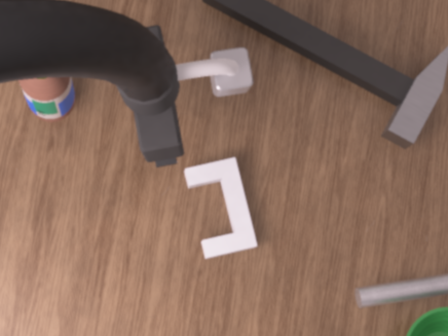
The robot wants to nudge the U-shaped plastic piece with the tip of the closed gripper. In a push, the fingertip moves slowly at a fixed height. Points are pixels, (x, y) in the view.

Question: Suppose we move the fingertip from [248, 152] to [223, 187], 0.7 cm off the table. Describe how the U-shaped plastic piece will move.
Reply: It slides, and turns counterclockwise by about 20° (seen from above).
